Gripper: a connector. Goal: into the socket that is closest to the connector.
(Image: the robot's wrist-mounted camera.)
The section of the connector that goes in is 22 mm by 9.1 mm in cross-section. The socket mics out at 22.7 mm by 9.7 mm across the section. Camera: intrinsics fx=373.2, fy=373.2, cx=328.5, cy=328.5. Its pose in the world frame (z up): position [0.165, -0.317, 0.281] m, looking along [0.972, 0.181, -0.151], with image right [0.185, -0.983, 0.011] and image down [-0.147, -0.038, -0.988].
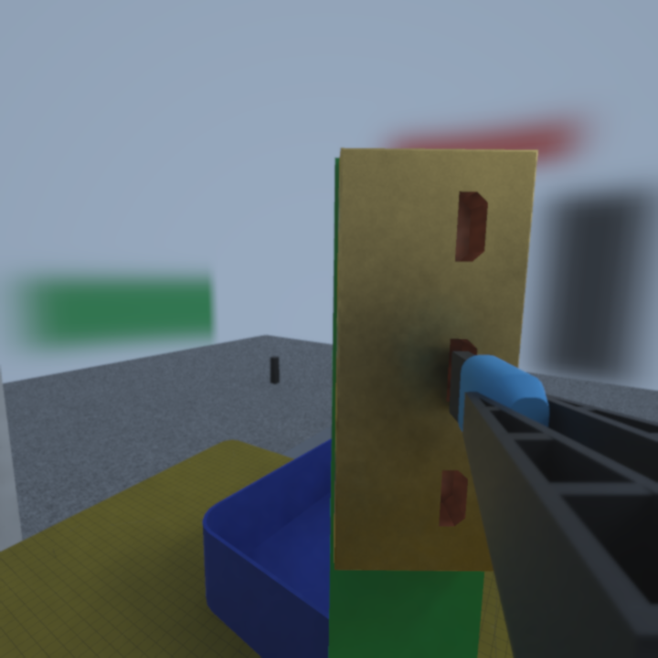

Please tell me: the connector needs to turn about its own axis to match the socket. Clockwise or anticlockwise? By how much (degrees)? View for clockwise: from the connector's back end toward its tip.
0.6° clockwise
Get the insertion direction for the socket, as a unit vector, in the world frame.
[0.98, 0.19, 0.00]
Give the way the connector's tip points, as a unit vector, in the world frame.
[0.98, 0.19, 0.00]
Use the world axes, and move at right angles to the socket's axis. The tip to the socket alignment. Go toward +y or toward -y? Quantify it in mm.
0.1 mm +y
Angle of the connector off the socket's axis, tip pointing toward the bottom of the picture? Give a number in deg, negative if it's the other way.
0.0
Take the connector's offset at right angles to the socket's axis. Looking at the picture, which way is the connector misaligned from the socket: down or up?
Down
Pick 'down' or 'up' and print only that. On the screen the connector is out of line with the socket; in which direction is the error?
down
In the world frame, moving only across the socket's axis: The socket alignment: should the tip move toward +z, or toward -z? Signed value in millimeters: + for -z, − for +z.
-3.6
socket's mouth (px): [462, 370]
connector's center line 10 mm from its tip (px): [474, 391]
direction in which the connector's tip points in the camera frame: [0.00, -0.15, 0.99]
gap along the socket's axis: 1.7 mm
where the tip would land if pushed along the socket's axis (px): [461, 380]
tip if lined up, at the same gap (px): [463, 371]
